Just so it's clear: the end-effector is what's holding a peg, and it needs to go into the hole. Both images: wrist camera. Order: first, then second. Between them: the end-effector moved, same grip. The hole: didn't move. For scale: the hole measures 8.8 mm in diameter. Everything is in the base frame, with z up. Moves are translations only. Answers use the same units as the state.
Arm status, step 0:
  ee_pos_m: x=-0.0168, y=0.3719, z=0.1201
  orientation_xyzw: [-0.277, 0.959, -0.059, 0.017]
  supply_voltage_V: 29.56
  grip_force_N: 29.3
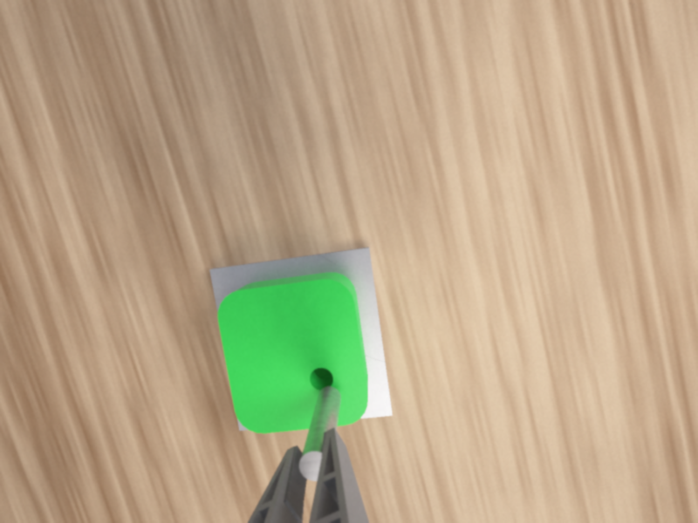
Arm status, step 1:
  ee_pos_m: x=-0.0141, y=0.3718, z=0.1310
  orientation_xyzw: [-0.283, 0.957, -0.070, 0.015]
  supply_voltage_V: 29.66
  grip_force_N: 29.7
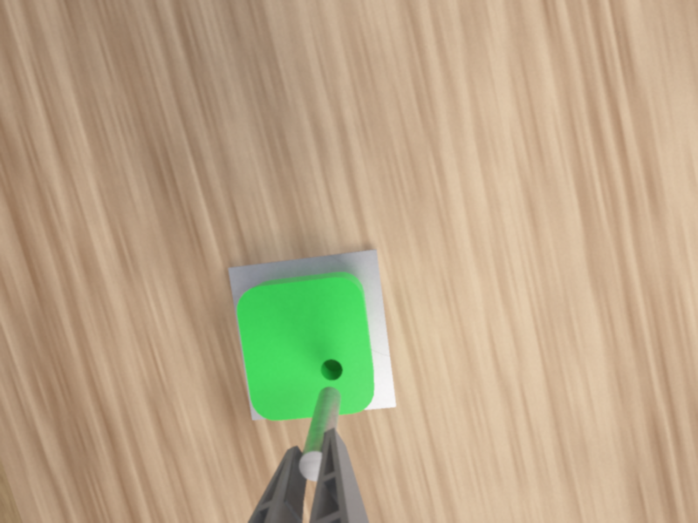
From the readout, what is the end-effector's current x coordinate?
-0.0141 m
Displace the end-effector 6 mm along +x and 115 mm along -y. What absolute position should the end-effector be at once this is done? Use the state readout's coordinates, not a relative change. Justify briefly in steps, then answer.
Now at x=-0.0141, y=0.3718, z=0.1310
Move by x=0.0060, y=-0.1150, z=0.0000
x: -0.0141 + 0.0060 = -0.0081
y: 0.3718 - 0.1150 = 0.2568
z: 0.1310 + 0.0000 = 0.1310
Answer: x=-0.0081, y=0.2568, z=0.1310
